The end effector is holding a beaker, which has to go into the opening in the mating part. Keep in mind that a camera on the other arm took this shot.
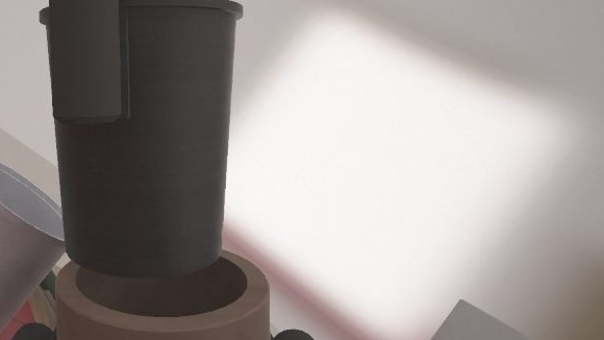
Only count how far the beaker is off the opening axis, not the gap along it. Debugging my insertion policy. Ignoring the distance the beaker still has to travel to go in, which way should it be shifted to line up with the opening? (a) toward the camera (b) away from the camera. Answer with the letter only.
a

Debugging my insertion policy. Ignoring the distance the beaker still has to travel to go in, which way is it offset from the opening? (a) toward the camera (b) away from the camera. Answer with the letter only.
b

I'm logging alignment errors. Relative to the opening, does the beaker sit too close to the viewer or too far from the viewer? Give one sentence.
It sits too far from the viewer.

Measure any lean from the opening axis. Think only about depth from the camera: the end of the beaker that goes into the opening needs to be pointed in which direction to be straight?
Toward the camera

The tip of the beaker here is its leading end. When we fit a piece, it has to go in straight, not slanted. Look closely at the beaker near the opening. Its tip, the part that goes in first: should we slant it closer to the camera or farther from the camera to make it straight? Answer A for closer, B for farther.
A

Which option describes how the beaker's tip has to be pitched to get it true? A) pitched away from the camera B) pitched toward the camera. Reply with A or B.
B

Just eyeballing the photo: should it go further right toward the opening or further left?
It should go further right.

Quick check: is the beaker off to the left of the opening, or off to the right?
It's off to the left.
